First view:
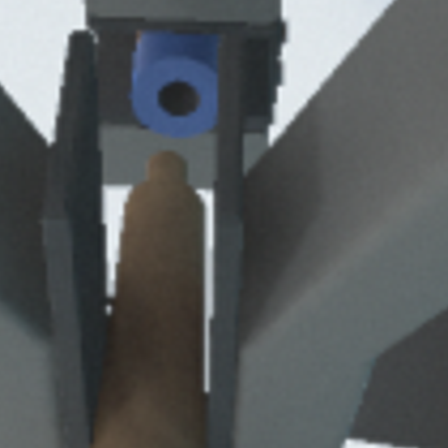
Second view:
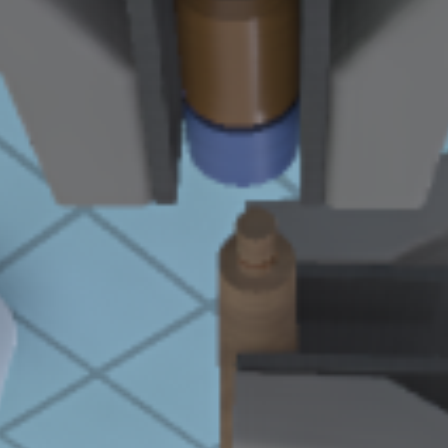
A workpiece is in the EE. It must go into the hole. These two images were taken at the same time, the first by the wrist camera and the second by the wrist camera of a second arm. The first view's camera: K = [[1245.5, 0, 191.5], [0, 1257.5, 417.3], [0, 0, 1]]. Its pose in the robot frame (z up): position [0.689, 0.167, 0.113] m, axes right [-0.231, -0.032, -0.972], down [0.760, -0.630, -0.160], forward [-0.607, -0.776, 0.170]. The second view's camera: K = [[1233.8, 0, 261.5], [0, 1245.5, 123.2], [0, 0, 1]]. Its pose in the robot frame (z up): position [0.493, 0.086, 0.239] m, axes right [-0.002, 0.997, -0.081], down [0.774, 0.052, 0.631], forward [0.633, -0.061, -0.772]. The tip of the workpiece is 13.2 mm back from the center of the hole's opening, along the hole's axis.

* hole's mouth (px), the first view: (178, 98)
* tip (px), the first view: (167, 165)
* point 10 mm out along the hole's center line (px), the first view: (175, 154)
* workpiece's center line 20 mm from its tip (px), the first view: (159, 299)
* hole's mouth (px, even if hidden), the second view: (243, 141)
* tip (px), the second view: (255, 223)
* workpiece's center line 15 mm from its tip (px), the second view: (257, 296)
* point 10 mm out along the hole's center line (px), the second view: (245, 200)
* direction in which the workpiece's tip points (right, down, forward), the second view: [-0.01, -0.63, -0.78]
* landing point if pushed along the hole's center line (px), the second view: (253, 146)
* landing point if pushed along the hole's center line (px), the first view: (172, 91)
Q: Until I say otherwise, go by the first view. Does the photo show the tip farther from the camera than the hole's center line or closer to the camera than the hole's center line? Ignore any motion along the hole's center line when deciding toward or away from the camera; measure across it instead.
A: closer
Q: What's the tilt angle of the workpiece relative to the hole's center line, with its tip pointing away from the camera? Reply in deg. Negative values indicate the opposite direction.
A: -0.5
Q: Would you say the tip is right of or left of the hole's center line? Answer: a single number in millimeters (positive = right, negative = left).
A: -0.7
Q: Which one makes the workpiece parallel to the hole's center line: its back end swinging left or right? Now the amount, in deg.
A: 0.2° left
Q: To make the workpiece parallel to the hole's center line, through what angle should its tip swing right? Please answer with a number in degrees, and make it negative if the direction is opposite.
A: 0.2
